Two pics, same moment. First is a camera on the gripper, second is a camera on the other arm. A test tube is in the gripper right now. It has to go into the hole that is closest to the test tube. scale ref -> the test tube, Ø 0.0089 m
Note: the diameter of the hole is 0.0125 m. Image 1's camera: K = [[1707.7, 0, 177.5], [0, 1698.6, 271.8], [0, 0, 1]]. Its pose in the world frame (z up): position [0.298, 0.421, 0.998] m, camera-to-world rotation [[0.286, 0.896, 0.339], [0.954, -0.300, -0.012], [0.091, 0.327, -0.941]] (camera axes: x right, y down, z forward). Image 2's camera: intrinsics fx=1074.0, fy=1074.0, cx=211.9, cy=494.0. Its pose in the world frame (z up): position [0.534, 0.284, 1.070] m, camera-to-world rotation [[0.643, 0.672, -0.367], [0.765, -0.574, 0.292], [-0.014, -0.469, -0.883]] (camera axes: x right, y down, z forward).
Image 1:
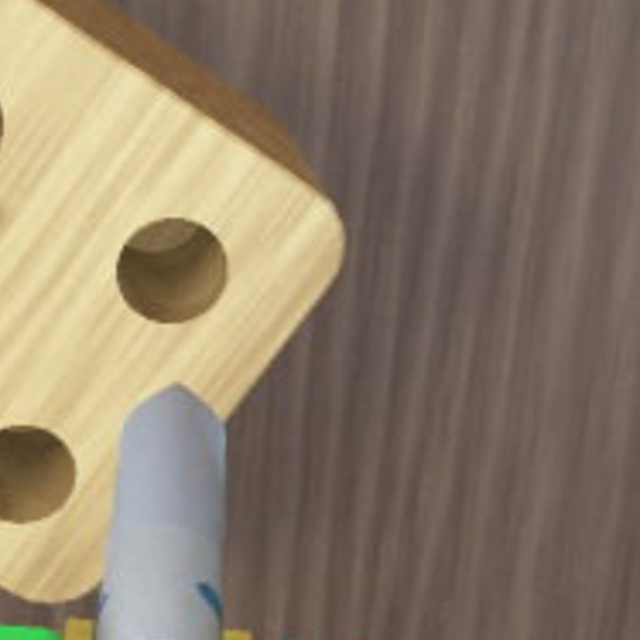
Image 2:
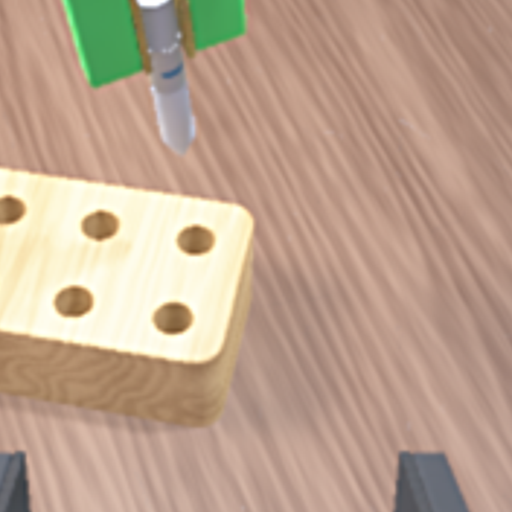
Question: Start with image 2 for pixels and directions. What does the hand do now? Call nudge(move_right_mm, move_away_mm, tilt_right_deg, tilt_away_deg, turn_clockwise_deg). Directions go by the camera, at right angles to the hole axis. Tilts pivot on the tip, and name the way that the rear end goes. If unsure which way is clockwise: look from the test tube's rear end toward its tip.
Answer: nudge(2.8, 0.4, 5, 8, 0)
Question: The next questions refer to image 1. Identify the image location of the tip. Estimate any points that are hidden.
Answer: (176, 393)
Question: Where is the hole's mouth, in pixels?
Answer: (172, 271)
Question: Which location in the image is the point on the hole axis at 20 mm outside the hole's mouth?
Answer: (190, 337)
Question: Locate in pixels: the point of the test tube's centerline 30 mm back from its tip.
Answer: (162, 587)
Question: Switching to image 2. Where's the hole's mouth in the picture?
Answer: (195, 240)
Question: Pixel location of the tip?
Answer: (181, 152)
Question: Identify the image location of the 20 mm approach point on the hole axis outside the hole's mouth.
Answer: (193, 192)
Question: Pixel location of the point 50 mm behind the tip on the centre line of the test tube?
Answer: (156, 12)
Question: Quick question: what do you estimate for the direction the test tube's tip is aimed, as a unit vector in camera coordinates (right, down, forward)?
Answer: [0.09, 0.34, 0.94]
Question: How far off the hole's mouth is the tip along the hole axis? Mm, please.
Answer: 35.5 mm
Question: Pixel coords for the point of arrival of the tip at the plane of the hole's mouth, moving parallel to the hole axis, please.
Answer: (186, 241)
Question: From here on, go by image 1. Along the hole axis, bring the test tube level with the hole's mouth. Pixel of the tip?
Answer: (147, 266)
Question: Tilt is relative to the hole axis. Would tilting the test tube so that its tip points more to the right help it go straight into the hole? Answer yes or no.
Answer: no
